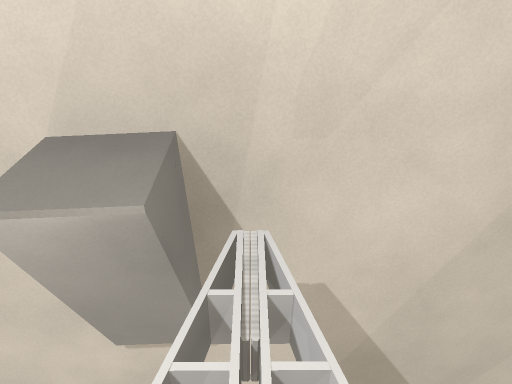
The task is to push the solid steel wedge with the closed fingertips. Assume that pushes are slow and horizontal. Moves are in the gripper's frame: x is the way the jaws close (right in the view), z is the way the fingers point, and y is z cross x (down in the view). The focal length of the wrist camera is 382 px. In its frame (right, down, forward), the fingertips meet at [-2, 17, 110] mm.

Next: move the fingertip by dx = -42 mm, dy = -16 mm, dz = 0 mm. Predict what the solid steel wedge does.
It slides, and turns counterclockwise by about 30° (seen from above).

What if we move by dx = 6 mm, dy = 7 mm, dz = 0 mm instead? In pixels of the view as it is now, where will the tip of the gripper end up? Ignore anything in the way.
[270, 268]

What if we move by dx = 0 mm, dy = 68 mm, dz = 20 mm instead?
[250, 342]

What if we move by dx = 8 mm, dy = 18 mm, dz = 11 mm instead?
[275, 271]
